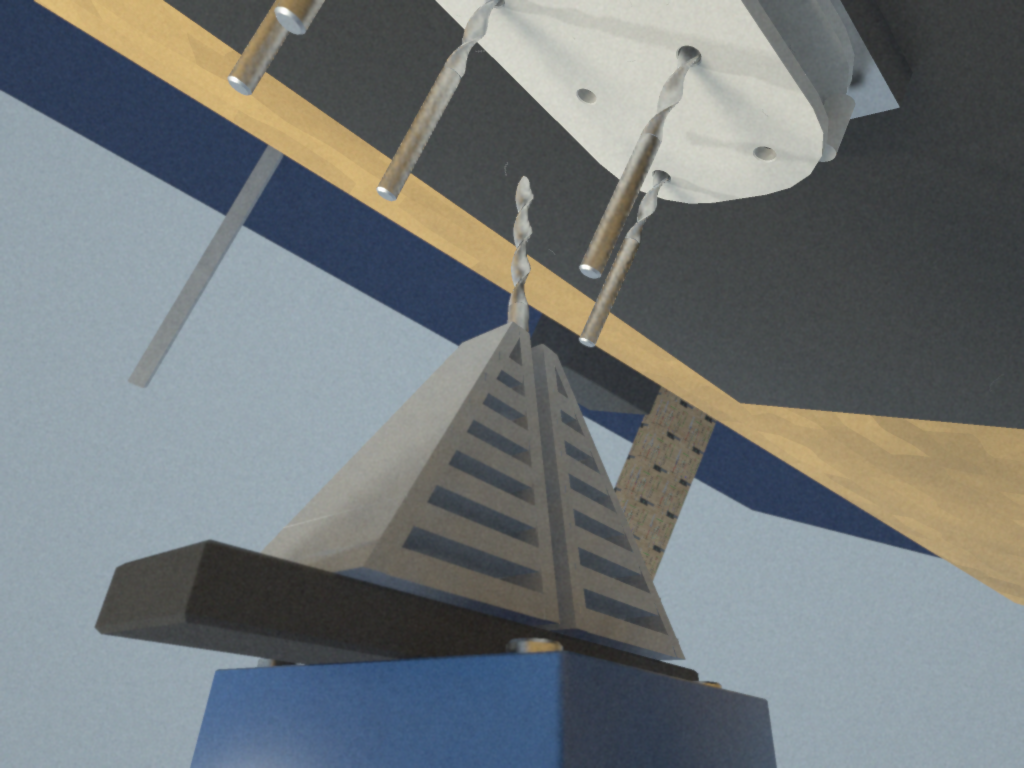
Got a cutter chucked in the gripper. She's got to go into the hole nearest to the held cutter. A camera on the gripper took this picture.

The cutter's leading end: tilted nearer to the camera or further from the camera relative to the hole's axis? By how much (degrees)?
23° further
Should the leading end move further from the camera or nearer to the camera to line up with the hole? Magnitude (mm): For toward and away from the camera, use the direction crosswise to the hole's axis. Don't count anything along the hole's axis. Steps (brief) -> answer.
Leading end at (525, 183), hole at (586, 97)
Gap along the axis ≈ 19.2 mm
Pushed straight in, it lands at (566, 101)
Its miss has a component of 13.4 px further from the camera
Scale that way ≈ 3.18 px/mm
Offset = 13.4 / 3.18 = 4.2 mm
So: 4.2 mm nearer
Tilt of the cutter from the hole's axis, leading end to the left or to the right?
left
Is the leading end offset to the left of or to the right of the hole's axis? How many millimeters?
3.2 mm left
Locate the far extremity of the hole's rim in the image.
(583, 102)
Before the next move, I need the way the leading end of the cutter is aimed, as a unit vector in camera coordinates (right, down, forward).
[0.05, -0.86, 0.51]
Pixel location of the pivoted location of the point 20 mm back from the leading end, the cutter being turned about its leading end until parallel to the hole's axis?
(480, 273)
